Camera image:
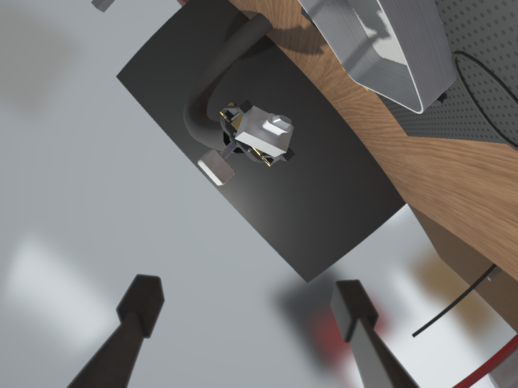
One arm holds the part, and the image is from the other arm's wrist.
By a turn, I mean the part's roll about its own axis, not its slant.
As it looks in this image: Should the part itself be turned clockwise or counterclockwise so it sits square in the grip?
Clockwise
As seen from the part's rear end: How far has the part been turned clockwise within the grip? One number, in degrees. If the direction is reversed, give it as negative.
+24
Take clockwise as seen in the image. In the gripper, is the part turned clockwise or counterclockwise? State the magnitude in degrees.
Counterclockwise, 24 degrees
